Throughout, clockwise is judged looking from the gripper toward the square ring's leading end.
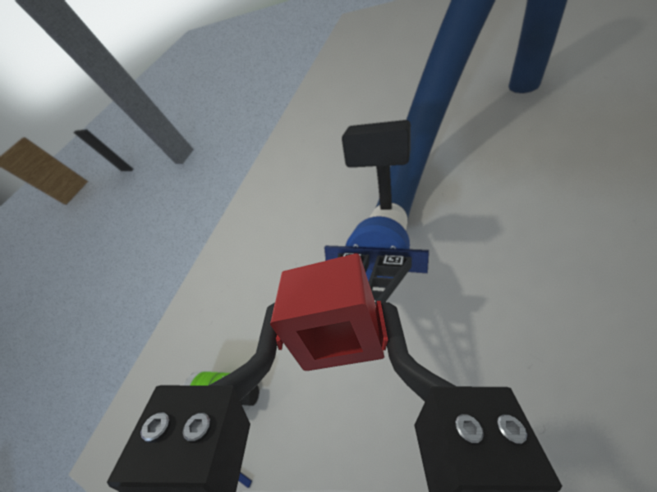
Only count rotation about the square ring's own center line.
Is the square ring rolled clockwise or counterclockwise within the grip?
Counterclockwise
